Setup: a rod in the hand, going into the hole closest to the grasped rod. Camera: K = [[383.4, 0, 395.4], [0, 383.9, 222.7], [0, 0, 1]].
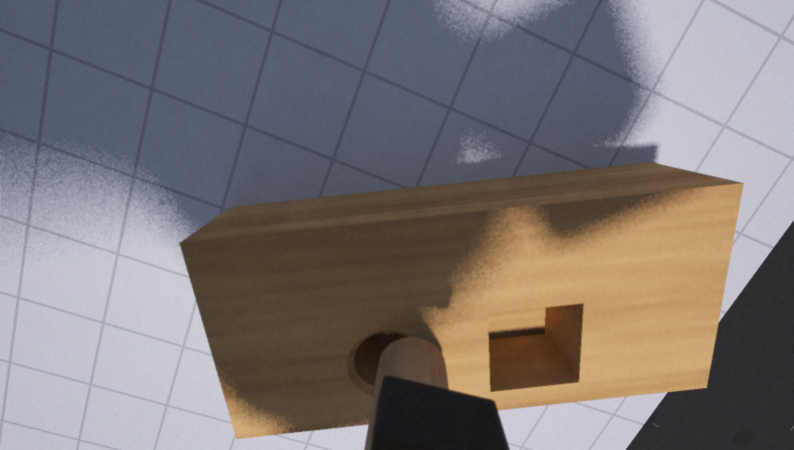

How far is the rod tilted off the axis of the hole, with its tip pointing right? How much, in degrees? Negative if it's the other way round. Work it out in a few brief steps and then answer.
Tip at (412,368)
10 mm back along its center line: (411,399)
If it were straight, that would be at (416,404)
The difference has a component of 4.5 px left
At about 5.5 px/mm, that's 4.5 / 5.5 = 0.8 mm
Its tail end leans asin(0.8 / 10) = 5° that way, so its tip points right
So: 5
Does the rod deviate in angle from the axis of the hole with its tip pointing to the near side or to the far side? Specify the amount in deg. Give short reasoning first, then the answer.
Tip at (412,368)
10 mm back along its center line: (411,399)
If it were straight, that would be at (416,404)
The difference has a component of 4.9 px to the near side
At about 4.46 px/mm, that's 4.9 / 4.46 = 1.1 mm
Its tail end leans asin(1.1 / 10) = 6° that way, so its tip points to the far side
So: Far side, 6°
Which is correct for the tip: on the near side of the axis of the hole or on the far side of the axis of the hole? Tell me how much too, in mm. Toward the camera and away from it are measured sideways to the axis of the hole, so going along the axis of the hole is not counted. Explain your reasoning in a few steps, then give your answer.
Tip at (412,368), hole at (387,365)
Gap along the axis ≈ 3.3 mm
Pushed straight in, it lands at (410,357)
Its miss has a component of 5.6 px to the near side
Scale that way ≈ 3.91 px/mm
Offset = 5.6 / 3.91 = 1.4 mm
So: Near side, 1.4 mm
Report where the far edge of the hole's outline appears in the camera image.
(389,393)
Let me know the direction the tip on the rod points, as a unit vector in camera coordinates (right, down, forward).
[0.05, -0.20, 0.98]
